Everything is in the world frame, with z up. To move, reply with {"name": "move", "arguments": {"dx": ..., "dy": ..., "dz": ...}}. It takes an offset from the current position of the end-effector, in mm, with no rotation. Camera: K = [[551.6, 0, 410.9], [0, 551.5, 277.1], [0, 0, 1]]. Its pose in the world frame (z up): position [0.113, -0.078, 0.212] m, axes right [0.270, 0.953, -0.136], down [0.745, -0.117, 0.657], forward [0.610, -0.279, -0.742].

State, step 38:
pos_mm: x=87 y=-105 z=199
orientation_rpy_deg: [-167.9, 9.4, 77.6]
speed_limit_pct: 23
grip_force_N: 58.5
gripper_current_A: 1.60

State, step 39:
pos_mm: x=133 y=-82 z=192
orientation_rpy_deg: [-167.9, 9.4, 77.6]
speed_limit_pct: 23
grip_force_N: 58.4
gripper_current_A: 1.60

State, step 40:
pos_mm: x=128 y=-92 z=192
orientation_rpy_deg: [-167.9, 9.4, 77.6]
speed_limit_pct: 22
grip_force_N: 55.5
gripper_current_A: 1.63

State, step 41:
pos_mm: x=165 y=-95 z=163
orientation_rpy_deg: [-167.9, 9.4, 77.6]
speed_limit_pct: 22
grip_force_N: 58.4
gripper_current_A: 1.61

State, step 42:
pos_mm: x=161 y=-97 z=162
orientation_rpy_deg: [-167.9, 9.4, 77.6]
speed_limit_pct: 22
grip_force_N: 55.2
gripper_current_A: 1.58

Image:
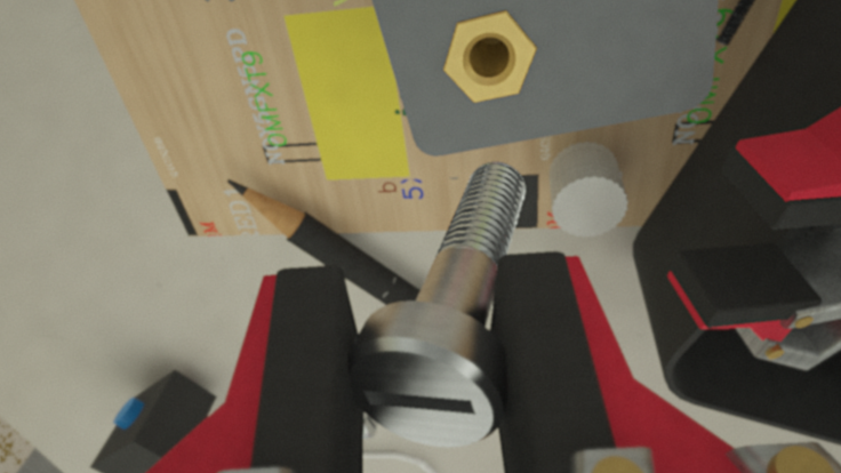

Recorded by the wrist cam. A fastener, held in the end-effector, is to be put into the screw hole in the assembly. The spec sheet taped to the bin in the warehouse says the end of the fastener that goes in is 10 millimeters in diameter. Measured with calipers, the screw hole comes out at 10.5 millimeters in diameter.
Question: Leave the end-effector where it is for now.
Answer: {"name": "move", "arguments": {"dx": 0, "dy": 0, "dz": 0}}
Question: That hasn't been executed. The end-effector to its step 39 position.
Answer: {"name": "move", "arguments": {"dx": -28, "dy": 15, "dz": 30}}
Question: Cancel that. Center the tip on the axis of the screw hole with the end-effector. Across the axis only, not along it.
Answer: {"name": "move", "arguments": {"dx": 0, "dy": -4, "dz": 0}}
